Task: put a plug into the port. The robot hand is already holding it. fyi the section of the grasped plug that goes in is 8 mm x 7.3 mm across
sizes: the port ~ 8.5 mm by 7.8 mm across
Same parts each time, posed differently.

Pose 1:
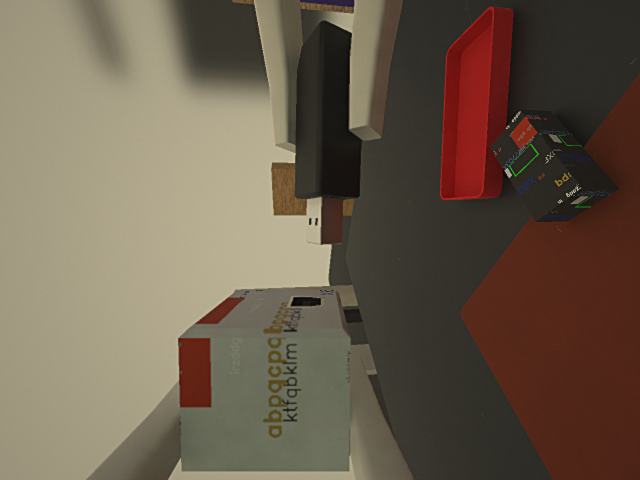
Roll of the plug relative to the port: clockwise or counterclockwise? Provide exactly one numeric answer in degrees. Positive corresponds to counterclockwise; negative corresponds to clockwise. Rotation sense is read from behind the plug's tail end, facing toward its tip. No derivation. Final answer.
30
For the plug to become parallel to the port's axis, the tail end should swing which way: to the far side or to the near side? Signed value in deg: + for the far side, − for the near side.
0
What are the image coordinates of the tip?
[324, 243]
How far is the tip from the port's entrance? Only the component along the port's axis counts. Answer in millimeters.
15.4 mm

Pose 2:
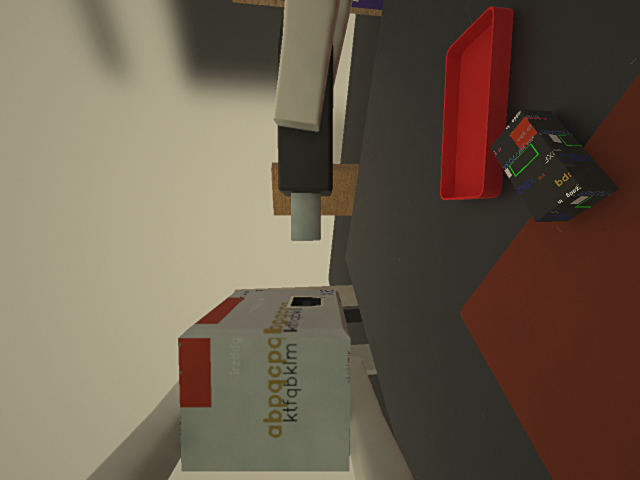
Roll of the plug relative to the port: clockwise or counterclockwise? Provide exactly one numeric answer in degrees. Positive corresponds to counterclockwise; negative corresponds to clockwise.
0
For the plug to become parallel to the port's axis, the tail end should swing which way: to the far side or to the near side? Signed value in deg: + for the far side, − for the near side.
0
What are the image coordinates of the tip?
[306, 239]
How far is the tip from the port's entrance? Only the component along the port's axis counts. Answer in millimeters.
16.4 mm

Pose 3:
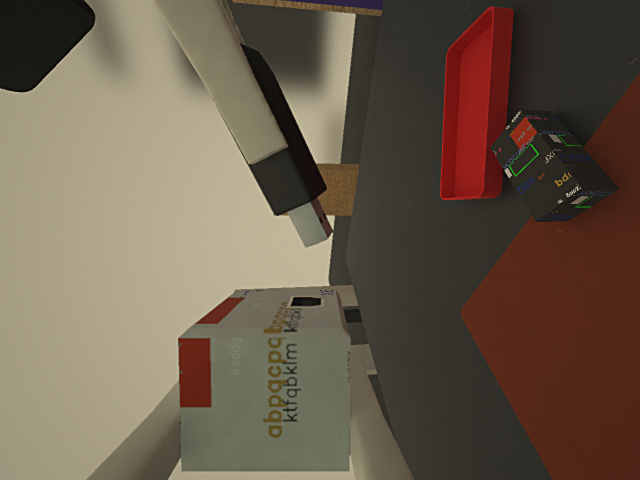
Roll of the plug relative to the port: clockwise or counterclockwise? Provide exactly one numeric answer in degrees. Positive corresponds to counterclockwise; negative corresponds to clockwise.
-23
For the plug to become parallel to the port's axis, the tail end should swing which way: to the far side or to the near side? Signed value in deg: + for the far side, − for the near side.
11
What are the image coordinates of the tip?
[320, 238]
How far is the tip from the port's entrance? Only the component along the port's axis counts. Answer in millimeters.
16.1 mm

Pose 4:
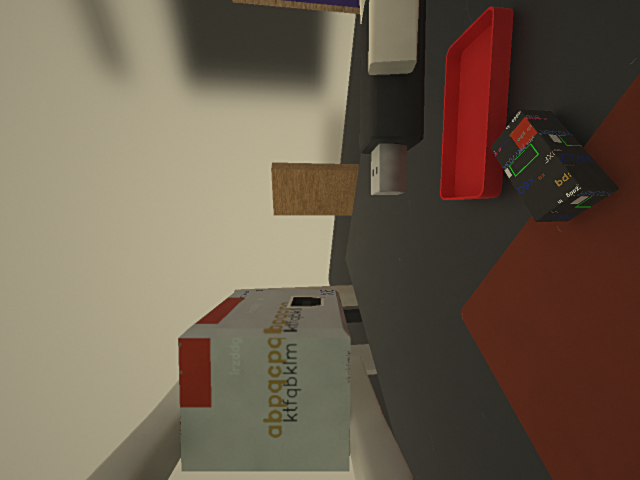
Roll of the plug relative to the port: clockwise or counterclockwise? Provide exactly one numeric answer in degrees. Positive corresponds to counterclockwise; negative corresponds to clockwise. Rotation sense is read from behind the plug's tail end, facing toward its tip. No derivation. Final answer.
4
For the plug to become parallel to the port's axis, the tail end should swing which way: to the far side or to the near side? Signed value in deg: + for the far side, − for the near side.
0
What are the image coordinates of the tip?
[388, 193]
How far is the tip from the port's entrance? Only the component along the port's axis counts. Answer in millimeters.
28.6 mm

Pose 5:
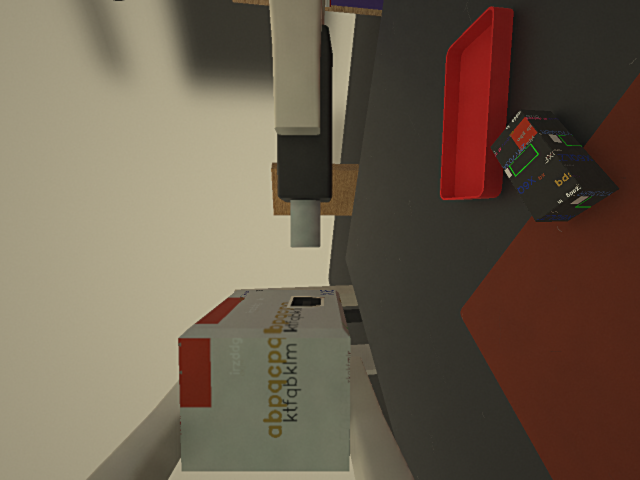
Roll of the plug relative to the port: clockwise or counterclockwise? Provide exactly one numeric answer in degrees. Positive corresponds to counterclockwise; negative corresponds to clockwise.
0
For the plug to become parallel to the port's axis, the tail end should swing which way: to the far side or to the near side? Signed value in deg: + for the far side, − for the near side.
0
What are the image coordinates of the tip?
[306, 246]
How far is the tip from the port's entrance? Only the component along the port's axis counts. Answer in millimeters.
14.7 mm

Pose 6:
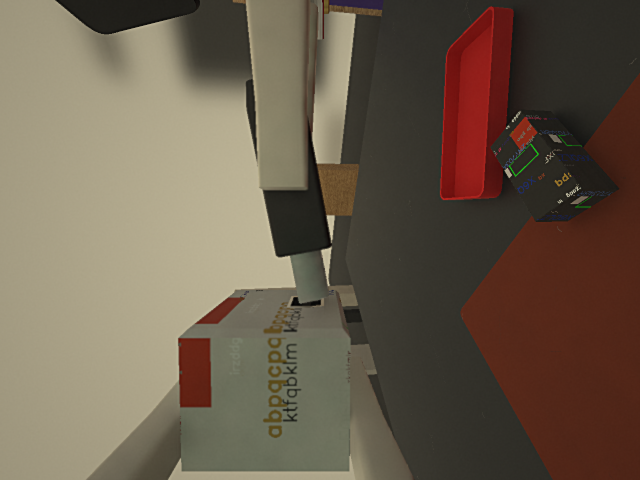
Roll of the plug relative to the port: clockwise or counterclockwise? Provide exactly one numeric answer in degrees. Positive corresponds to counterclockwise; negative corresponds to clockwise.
-1
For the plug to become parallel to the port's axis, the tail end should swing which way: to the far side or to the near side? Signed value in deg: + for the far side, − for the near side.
0
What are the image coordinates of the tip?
[315, 296]
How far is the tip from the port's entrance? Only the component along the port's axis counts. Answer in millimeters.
2.3 mm

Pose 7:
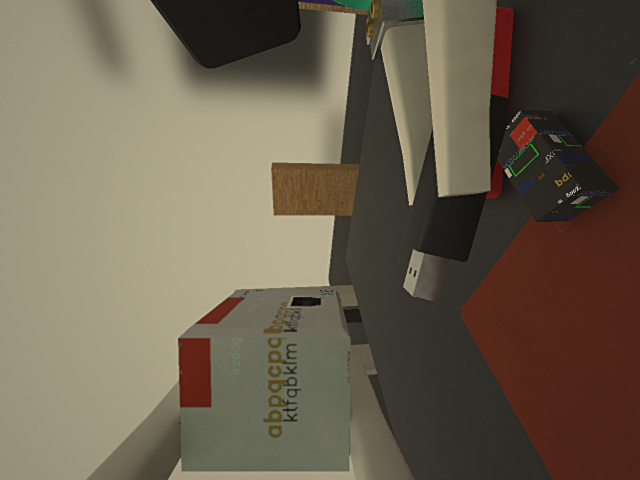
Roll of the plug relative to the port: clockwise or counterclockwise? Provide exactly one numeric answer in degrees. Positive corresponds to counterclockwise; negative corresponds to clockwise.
0
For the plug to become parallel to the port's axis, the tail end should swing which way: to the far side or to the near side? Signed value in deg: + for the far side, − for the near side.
1
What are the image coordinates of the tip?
[420, 294]
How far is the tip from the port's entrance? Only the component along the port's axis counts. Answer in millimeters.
1.1 mm
